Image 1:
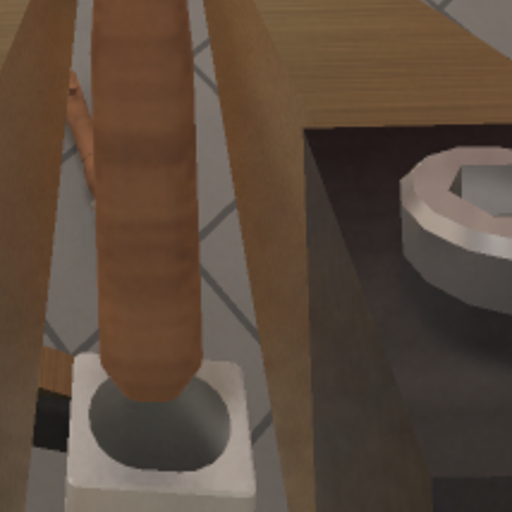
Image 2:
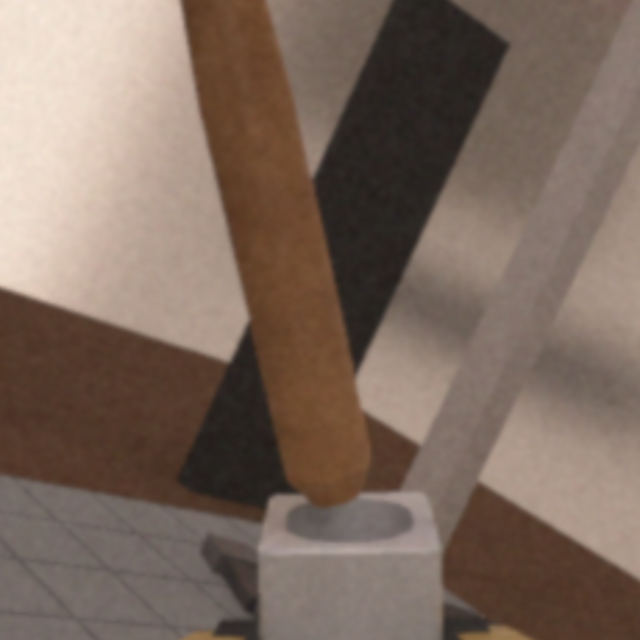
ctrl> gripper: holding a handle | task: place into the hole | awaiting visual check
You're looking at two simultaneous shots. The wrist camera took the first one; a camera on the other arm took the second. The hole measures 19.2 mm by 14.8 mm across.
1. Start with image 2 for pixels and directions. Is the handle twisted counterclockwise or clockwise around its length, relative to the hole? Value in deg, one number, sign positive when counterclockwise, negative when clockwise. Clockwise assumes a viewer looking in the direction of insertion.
-3
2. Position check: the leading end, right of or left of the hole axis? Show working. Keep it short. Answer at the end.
Leading end at (336, 493), hole at (349, 519)
Gap along the axis ≈ 3.3 mm
Pushed straight in, it lands at (336, 522)
Its miss has a component of 12.4 px left
Scale that way ≈ 8.66 px/mm
Offset = 12.4 / 8.66 = 1.4 mm
Answer: left
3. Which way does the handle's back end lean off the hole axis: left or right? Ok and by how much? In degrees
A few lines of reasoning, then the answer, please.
Leading end at (336, 493)
50 mm back along its center line: (234, 51)
If it were straight, that would be at (327, 43)
The difference has a component of 91.2 px left
At about 9.42 px/mm, that's 91.2 / 9.42 = 9.7 mm
Its back end leans asin(9.7 / 50) = 11° that way, so its leading end points right
Answer: left, 11°
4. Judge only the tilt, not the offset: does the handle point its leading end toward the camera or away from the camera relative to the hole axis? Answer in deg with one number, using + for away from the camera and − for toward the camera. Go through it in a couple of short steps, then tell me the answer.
If it were straight, the handle would be seen about 76° from end-on
It's seen about 71° from end-on
Its back end leans 76 - 71 = 5° toward the camera, so its leading end points away from the camera
Answer: 5
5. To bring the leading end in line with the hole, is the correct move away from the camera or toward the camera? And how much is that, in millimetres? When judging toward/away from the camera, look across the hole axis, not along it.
away, 1.2 mm
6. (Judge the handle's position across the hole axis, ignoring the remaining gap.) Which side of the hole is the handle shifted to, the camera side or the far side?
The camera side, 1.2 mm.
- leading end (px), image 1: (152, 386)
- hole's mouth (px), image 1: (159, 417)
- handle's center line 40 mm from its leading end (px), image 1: (142, 89)
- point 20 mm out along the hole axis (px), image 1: (169, 288)
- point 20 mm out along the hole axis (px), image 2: (346, 348)
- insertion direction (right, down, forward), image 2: [0.02, 0.99, 0.16]
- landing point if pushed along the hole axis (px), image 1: (150, 407)
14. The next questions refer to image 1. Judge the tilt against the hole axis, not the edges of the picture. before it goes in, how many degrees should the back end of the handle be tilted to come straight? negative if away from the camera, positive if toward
+11°
